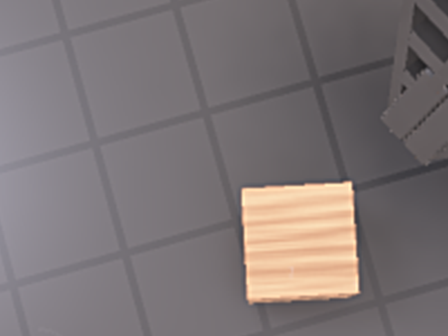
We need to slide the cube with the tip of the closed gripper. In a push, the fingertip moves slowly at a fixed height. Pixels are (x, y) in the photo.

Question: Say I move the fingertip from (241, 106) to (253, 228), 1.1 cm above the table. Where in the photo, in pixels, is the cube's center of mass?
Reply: (297, 246)

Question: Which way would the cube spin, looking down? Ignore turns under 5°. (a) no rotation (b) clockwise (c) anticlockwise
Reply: c
